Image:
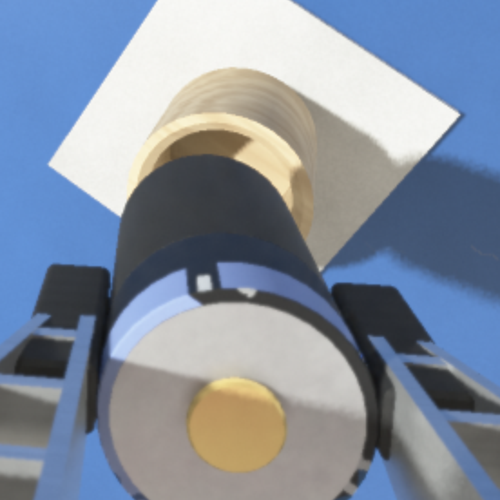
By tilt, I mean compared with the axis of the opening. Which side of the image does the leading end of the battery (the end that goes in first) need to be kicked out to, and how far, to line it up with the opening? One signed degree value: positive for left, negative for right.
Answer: -9°

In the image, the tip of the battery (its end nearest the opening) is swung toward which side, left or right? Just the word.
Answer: left

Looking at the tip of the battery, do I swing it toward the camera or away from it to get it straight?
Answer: Toward

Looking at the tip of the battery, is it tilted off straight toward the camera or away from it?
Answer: Away

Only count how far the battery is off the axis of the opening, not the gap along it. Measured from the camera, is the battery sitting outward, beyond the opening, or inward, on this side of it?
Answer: Inward

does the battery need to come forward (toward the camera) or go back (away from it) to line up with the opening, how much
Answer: back, 9.6 mm

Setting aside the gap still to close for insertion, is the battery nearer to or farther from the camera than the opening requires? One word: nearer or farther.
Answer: nearer
